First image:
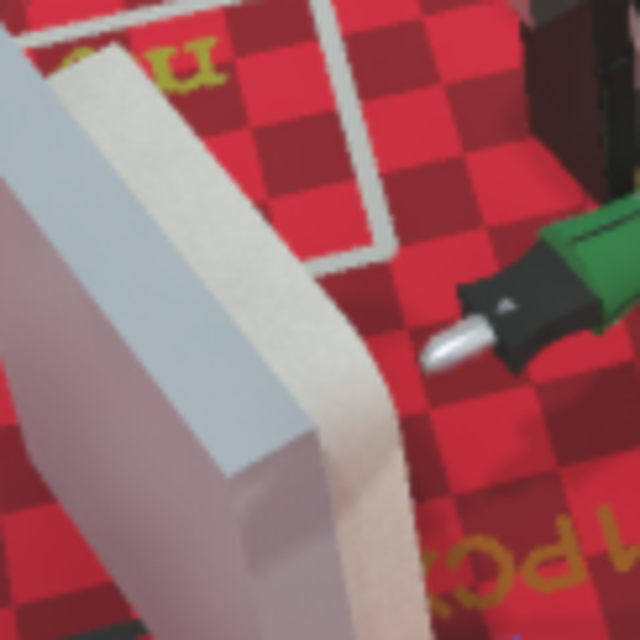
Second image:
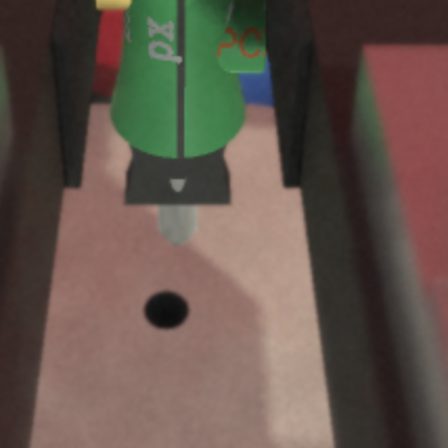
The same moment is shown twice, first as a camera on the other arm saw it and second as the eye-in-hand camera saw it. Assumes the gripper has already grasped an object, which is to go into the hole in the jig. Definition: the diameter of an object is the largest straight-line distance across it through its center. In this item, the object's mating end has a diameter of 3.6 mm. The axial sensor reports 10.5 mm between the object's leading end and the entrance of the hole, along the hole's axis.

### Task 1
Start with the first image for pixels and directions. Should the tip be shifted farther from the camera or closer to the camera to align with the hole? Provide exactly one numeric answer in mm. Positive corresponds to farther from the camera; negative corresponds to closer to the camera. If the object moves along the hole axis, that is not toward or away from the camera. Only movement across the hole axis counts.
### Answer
0.6

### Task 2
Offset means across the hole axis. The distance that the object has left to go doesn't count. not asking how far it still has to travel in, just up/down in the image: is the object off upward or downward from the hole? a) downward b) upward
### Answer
a

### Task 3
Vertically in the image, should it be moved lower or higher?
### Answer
Higher

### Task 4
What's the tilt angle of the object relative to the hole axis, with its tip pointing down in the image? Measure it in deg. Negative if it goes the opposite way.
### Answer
0
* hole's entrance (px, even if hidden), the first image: (316, 415)
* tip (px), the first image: (423, 366)
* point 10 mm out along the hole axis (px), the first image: (412, 360)
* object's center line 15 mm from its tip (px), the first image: (561, 286)
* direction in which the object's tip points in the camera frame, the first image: [-0.81, 0.41, -0.42]
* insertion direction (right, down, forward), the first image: [-0.81, 0.41, -0.42]
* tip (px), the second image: (177, 237)
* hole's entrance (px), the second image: (166, 309)
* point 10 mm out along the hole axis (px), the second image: (165, 242)
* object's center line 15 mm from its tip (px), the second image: (178, 118)
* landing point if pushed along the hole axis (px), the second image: (177, 308)
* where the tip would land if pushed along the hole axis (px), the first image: (322, 424)
